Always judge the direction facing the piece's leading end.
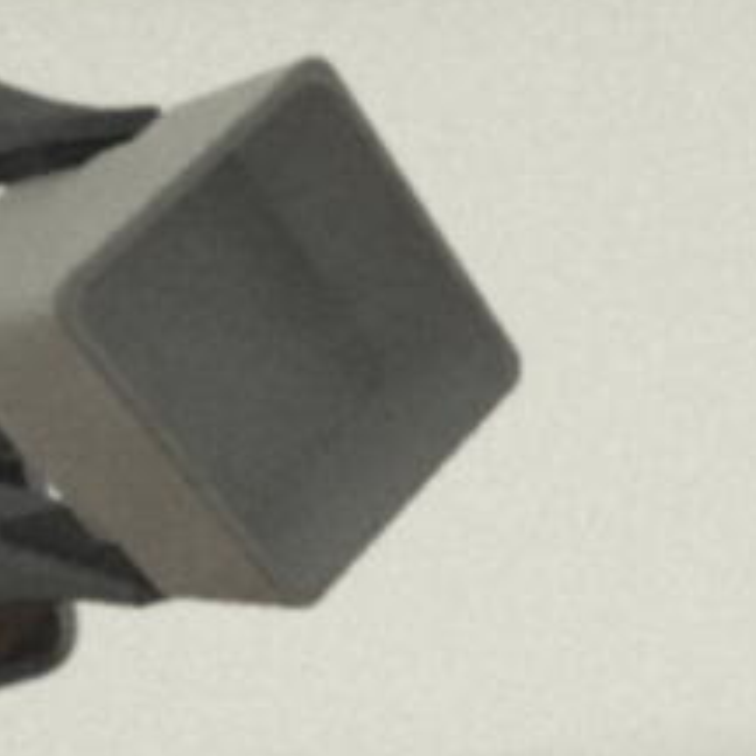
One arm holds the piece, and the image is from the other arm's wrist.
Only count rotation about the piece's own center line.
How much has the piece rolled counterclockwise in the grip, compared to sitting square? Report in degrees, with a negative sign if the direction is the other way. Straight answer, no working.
29
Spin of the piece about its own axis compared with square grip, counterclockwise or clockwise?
Counterclockwise
